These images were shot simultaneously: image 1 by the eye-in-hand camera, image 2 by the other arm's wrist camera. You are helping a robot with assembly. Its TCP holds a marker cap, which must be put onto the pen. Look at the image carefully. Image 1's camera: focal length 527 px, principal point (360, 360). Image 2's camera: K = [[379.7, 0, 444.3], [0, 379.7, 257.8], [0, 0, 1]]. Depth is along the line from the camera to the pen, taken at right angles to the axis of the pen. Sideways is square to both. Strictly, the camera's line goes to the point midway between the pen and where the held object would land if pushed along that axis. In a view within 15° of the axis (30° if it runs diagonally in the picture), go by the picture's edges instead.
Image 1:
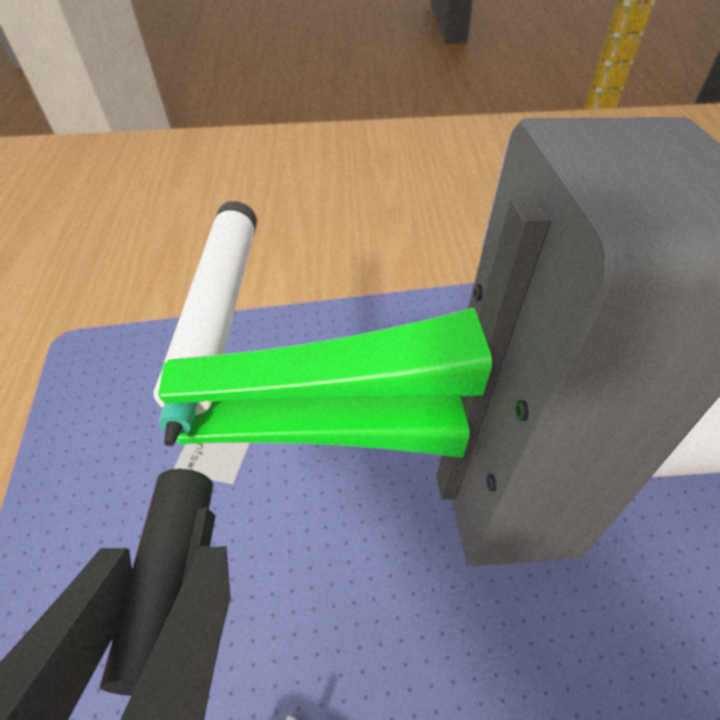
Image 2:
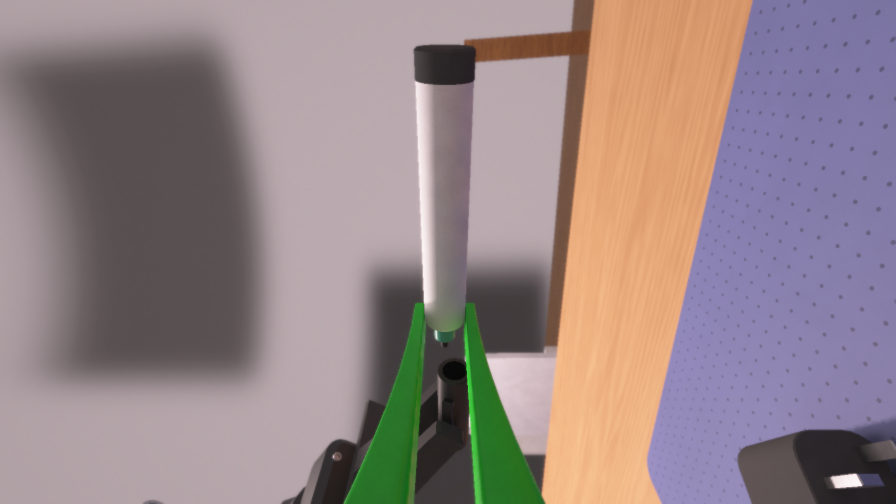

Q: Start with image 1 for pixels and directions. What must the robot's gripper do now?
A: Move the marker cap 7 mm left and 2 mm towards the camera. Then slide it straight on.
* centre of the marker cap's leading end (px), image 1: (185, 482)
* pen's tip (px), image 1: (169, 443)
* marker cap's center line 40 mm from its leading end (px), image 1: (144, 659)
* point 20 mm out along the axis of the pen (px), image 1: (147, 516)
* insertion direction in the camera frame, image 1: [0.01, -0.74, 0.68]
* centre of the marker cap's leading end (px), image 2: (454, 370)
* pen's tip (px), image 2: (444, 345)
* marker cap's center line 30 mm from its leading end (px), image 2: (453, 417)
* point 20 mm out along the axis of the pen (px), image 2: (444, 378)
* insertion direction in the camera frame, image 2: [0.00, -0.83, -0.55]
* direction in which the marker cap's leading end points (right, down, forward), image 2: [0.00, -0.85, -0.53]
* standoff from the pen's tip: 9 mm
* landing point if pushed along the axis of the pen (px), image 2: (455, 355)
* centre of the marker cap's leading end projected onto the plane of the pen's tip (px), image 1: (193, 452)
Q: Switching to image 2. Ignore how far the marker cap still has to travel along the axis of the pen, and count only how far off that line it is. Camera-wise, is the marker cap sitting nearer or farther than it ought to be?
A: nearer
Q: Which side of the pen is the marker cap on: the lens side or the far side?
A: the lens side
